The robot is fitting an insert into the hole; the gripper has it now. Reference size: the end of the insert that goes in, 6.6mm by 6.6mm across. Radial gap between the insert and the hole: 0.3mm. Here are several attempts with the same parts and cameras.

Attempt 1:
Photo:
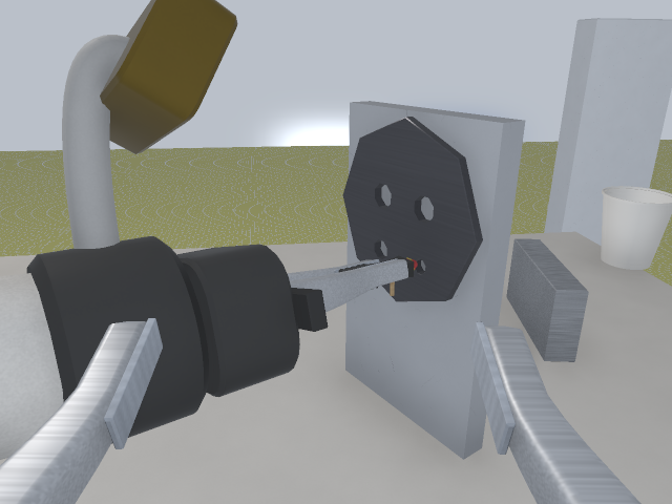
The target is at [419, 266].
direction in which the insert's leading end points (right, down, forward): [0.81, -0.18, 0.56]
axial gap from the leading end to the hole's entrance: 5.3 mm

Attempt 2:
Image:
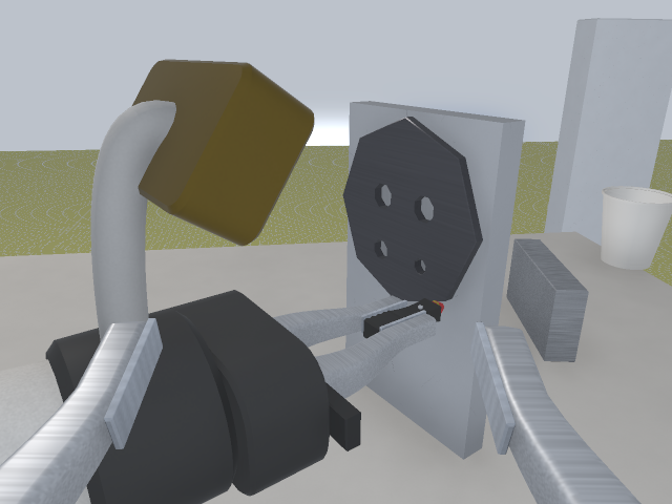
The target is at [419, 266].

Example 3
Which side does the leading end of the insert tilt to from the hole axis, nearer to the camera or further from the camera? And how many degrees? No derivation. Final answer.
1.4° nearer
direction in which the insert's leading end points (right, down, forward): [0.82, -0.22, 0.54]
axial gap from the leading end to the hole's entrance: 5.5 mm

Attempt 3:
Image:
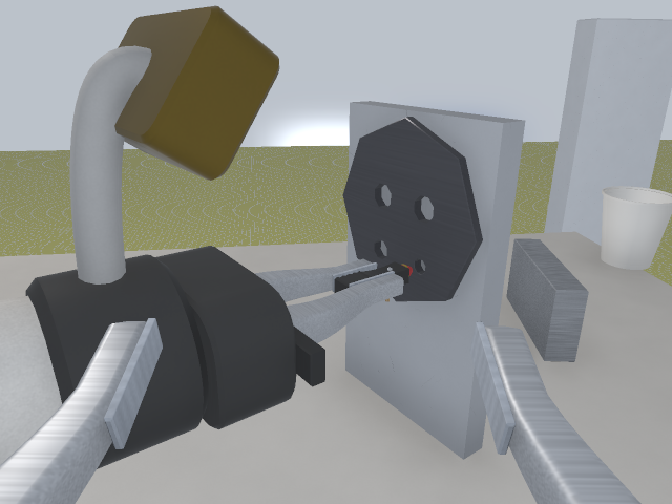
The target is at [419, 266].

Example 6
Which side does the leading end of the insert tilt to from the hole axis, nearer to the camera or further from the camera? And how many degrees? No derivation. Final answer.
0.0°
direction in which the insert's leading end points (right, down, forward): [0.81, -0.21, 0.55]
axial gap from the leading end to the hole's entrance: 6.1 mm

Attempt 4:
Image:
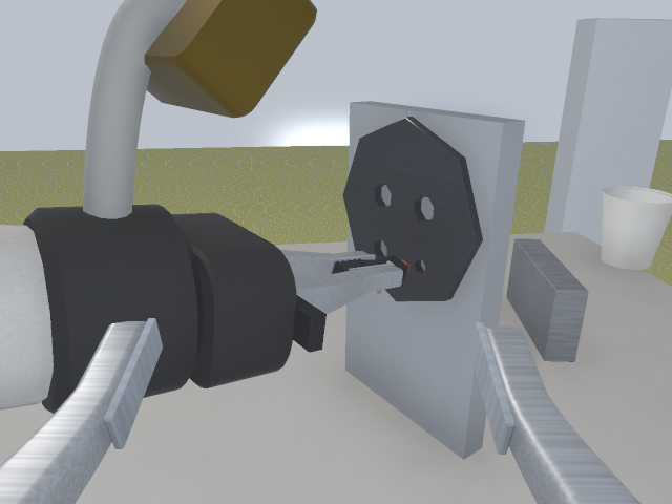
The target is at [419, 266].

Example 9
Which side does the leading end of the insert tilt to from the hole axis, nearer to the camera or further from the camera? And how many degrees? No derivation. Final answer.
4.1° further
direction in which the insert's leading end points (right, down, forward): [0.80, -0.08, 0.60]
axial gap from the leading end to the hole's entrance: 7.4 mm

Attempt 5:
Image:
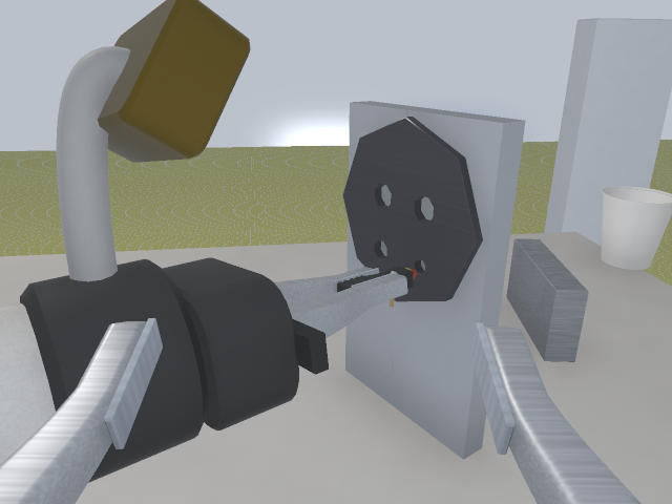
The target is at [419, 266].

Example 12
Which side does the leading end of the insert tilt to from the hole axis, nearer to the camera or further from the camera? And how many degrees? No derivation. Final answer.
0.0°
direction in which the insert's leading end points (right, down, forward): [0.81, -0.21, 0.55]
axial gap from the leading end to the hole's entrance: 8.2 mm

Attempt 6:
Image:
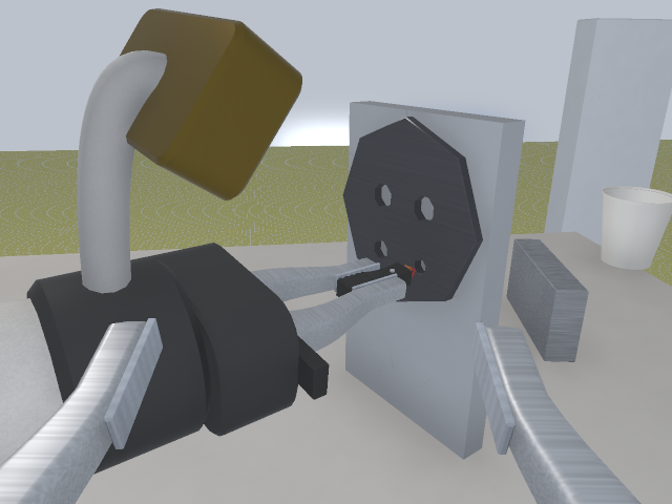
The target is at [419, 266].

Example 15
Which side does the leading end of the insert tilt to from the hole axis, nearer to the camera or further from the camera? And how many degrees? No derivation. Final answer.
0.0°
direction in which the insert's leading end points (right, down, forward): [0.81, -0.21, 0.55]
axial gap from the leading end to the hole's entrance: 6.0 mm

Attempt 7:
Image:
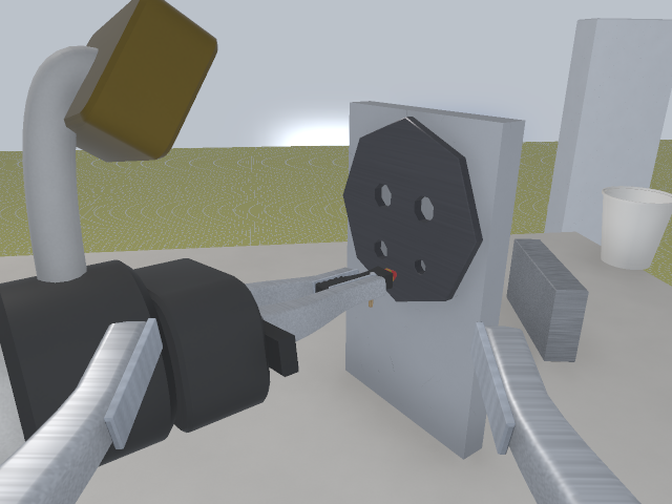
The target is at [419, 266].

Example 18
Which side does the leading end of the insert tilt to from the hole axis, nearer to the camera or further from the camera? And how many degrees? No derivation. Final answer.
0.1° further
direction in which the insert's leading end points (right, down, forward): [0.80, -0.21, 0.56]
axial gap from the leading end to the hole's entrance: 16.3 mm
